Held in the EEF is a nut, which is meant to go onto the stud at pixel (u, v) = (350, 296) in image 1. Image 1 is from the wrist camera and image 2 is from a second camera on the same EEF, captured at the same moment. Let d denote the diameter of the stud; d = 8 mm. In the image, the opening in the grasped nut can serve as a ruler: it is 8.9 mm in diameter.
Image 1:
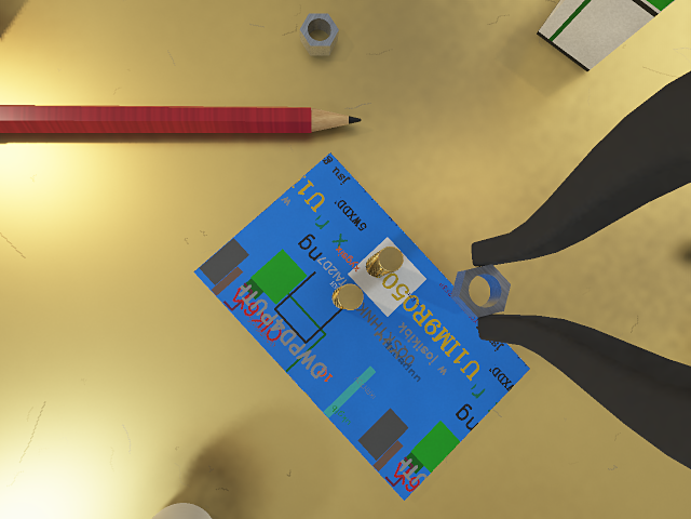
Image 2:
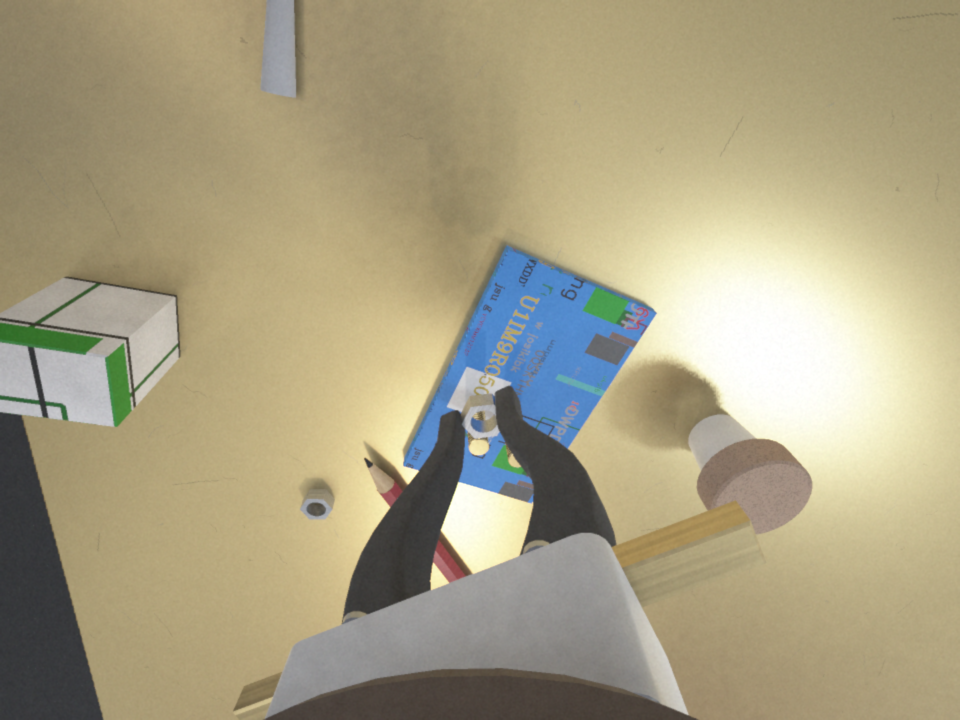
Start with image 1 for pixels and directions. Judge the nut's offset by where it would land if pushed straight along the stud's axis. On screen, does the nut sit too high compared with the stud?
Yes
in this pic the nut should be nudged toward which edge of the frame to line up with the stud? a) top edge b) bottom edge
b
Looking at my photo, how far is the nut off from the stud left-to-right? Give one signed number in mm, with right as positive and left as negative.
+34 mm
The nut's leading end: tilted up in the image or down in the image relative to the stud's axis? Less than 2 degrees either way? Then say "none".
none
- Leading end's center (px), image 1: [475, 291]
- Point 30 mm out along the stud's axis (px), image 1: [364, 295]
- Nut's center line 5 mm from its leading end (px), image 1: [482, 290]
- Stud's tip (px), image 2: [518, 460]
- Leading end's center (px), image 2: [482, 409]
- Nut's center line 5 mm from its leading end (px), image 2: [483, 418]
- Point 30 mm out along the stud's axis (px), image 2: [530, 519]
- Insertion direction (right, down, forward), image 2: [-0.07, -0.49, 0.87]
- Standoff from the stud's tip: 10 mm
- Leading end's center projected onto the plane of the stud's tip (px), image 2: [480, 394]
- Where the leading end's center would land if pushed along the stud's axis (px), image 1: [462, 291]
